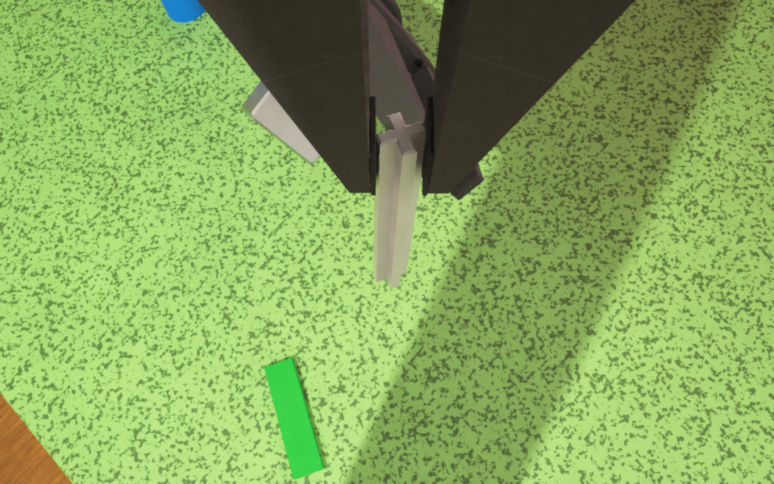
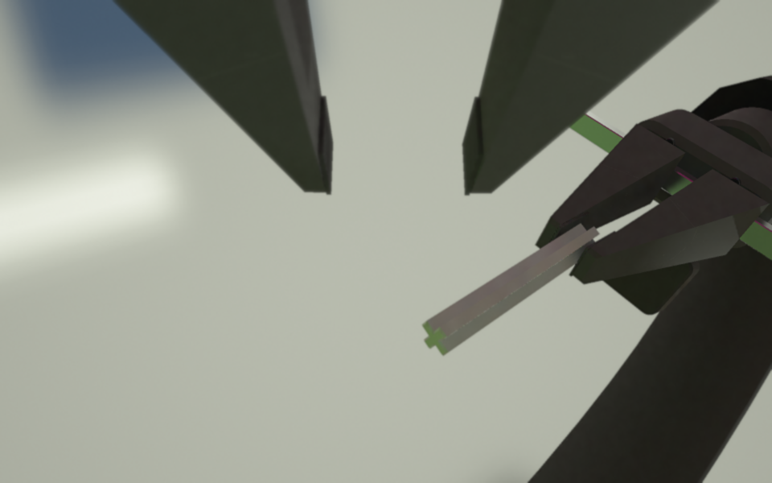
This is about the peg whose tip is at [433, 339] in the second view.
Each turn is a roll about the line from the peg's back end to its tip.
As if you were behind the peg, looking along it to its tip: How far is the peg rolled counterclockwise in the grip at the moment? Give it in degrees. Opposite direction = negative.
19
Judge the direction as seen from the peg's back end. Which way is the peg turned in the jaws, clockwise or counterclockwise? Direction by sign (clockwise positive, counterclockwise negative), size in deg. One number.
-19
